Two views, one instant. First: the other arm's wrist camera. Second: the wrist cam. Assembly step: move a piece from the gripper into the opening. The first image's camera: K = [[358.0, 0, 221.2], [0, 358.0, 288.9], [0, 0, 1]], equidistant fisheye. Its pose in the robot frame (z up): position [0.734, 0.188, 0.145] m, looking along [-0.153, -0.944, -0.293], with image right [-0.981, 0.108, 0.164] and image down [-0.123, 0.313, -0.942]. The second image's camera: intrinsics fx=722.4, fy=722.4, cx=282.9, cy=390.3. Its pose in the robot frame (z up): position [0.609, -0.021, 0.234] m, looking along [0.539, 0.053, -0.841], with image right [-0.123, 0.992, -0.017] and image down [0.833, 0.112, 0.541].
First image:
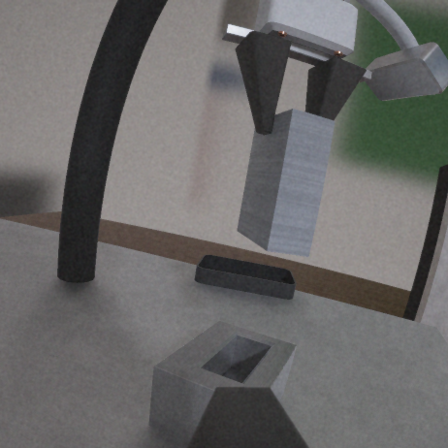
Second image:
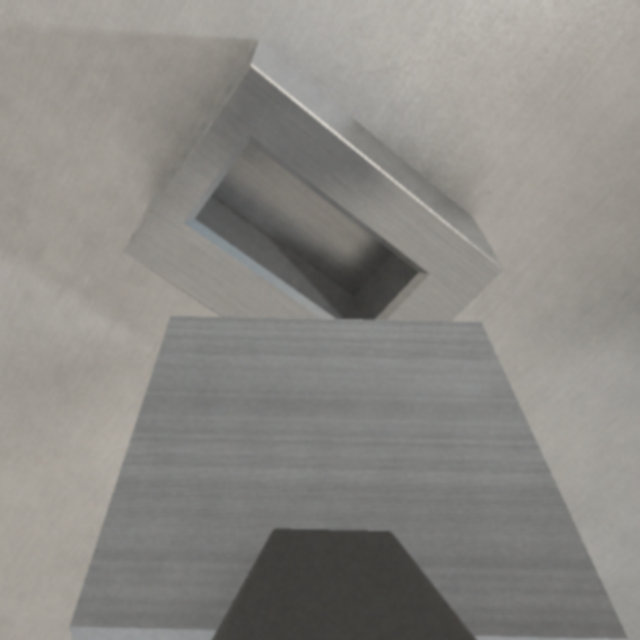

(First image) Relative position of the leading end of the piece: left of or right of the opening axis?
Right

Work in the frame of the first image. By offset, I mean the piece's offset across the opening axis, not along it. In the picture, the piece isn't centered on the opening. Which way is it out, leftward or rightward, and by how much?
Rightward, 3.8 mm

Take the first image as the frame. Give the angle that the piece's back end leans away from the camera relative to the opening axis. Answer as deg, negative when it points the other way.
0

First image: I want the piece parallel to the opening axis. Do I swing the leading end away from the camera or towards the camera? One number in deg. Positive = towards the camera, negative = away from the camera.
0

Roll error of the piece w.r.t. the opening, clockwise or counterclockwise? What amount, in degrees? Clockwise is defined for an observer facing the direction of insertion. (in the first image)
Counterclockwise, 36 degrees
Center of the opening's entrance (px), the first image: (239, 353)
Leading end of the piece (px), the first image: (269, 242)
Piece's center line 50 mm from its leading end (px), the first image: (285, 155)
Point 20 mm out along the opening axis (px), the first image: (245, 325)
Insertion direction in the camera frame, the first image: [-0.16, 0.94, 0.29]
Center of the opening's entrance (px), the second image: (308, 248)
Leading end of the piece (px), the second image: (322, 372)
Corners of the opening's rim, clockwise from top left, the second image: (248, 143), (419, 275), (360, 338), (193, 221)
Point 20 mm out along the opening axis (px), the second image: (309, 278)
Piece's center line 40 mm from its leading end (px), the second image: (331, 515)
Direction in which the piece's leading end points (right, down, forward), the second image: [0.02, -0.54, 0.84]
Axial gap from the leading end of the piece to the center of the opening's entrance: 72.1 mm
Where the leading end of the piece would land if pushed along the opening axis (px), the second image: (315, 236)
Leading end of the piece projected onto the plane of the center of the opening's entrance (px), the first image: (245, 355)
